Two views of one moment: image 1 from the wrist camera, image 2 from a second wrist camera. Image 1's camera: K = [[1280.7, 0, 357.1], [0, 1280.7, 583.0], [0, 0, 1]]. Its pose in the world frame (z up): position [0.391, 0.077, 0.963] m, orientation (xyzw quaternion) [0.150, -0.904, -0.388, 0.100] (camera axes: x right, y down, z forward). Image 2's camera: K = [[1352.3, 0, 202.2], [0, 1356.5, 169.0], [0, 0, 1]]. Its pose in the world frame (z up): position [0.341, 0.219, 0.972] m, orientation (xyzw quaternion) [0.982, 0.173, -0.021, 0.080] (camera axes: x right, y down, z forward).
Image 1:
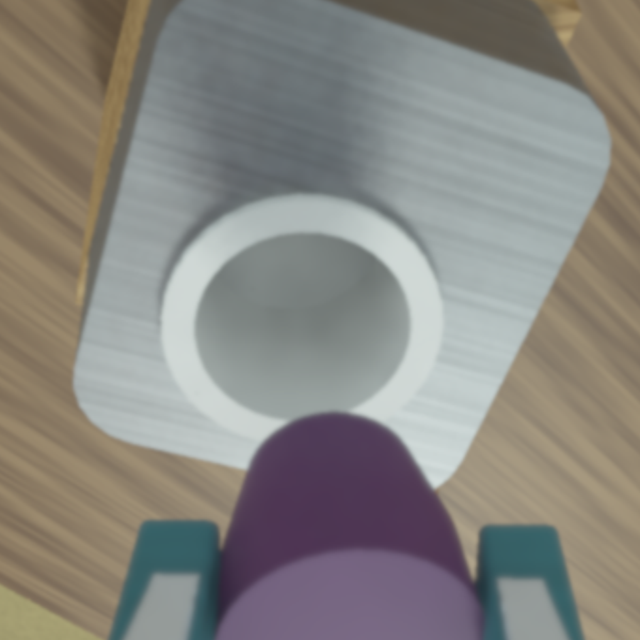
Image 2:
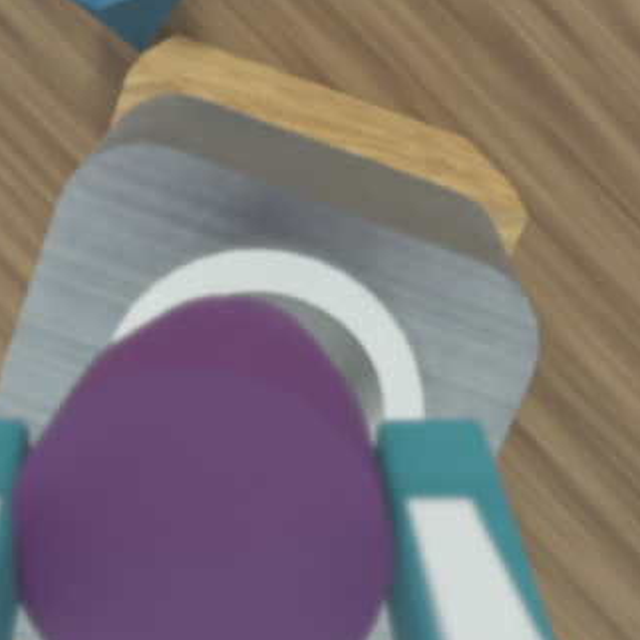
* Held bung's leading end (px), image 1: [331, 481]
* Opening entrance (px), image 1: [303, 332]
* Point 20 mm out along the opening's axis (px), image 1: [313, 421]
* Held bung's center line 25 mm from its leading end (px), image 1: [348, 621]
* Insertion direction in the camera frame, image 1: [-0.09, -0.68, 0.73]
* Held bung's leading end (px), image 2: [226, 397]
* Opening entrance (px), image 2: [258, 411]
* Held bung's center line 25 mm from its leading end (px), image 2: [202, 519]
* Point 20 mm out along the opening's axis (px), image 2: [247, 491]
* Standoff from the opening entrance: 19.6 mm
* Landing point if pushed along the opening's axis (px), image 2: [240, 329]
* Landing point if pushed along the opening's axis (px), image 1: [320, 392]

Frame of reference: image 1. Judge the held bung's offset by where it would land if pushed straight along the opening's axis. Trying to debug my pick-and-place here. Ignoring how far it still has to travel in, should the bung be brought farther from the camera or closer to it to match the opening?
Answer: Closer

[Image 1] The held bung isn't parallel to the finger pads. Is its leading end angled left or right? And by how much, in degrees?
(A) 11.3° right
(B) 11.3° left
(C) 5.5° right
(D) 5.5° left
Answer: D

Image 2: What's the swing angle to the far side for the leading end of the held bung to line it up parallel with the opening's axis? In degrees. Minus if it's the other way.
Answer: 0.0
